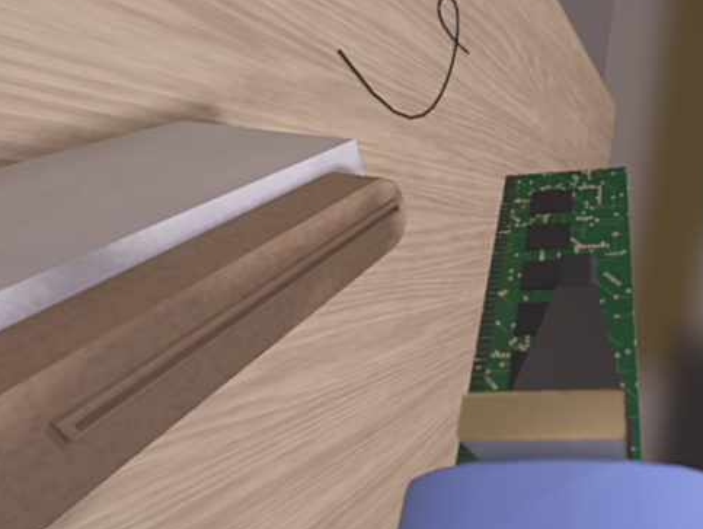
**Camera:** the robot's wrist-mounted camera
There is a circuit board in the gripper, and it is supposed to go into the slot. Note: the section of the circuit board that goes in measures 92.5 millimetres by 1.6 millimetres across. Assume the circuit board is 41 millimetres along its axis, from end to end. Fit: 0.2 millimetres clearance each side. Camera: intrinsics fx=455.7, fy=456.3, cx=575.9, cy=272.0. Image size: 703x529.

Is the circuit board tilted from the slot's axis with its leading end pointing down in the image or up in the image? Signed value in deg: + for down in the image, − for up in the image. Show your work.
Leading end at [486, 290]
30 mm back along its center line: [593, 286]
If it were straight, that would be at [590, 309]
The difference has a component of 23.8 px up in the image
At about 3.73 px/mm, that's 23.8 / 3.73 = 6.4 mm
Its tail end leans asin(6.4 / 30) = 12° that way, so its leading end points down in the image
Answer: +12

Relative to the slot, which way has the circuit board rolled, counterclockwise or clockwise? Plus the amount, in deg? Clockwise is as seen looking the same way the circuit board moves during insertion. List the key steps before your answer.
Across its leading end, its midline runs from [457, 455] to [505, 181]
Matched to the slot, that would run from [433, 416] to [515, 222]
So it's rolled about 22° counterclockwise
Answer: 22° counterclockwise

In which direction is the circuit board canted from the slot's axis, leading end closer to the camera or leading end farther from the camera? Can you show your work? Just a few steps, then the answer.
If it were straight, the circuit board would be seen about 67° from end-on
It's seen about 72° from end-on
Its tail end leans 72 - 67 = 5° farther from the camera, so its leading end points closer to the camera
Answer: closer

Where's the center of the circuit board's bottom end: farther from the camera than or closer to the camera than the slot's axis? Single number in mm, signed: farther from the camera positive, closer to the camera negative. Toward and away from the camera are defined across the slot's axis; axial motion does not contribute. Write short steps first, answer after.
Leading end at [486, 290], slot at [290, 281]
Gap along the axis ≈ 42.8 mm
Pushed straight in, it lands at [355, 267]
Its miss has a component of 59.5 px farther from the camera
Scale that way ≈ 2.7 px/mm
Offset = 59.5 / 2.7 = 22.0 mm
Answer: +22.0

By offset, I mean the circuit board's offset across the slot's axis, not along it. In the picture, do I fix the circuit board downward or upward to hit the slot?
Fix it downward in the picture.
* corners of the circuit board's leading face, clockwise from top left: [504, 180], [505, 183], [458, 456], [456, 454]
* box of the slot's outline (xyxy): [86, 206, 395, 423]
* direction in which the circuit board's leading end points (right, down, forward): [-0.99, 0.05, 0.11]
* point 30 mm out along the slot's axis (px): [394, 301]
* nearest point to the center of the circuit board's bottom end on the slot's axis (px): [442, 310]
